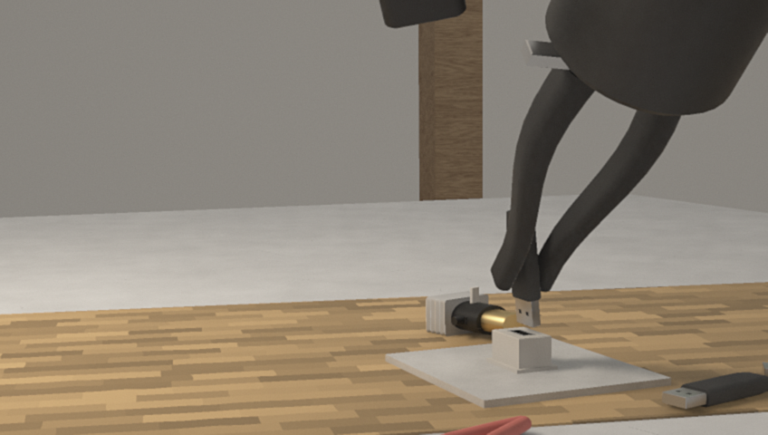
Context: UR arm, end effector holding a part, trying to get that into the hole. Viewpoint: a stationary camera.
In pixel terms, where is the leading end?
(528, 323)
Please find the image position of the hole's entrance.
(521, 332)
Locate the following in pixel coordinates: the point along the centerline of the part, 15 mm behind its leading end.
(526, 290)
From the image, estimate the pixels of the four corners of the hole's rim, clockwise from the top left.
(509, 330), (519, 329), (533, 334), (523, 335)
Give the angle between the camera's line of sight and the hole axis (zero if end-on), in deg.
79
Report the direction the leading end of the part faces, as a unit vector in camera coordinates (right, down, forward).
[0.10, 0.97, 0.22]
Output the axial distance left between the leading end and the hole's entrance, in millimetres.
3.3
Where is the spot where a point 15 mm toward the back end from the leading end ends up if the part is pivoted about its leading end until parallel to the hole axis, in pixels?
(528, 289)
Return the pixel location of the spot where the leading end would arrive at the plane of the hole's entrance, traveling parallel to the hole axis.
(528, 330)
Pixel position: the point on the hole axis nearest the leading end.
(521, 325)
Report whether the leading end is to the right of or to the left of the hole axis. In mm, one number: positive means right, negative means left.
3.2
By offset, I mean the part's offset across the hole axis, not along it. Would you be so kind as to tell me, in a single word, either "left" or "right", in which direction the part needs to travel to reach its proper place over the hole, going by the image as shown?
left
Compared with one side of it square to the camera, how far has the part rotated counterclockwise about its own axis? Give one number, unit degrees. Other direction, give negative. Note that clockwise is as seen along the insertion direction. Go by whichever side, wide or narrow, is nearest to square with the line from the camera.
35
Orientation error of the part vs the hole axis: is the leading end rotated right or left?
Right
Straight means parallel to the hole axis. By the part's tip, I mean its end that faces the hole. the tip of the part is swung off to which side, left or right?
right
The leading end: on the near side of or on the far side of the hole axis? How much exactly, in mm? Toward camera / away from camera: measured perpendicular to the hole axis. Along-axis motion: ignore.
Unclear from this view: probably between 2.0 mm to the near side and 9.0 mm to the far side. A closer look or another angle would help.
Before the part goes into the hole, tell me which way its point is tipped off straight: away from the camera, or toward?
Away
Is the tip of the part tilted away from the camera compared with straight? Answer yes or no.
yes
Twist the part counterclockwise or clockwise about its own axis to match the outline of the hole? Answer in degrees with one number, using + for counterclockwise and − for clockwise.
-6
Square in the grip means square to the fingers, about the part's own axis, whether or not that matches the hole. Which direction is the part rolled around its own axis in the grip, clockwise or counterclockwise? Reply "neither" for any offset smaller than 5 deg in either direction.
Counterclockwise
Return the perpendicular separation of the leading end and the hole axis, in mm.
5.2
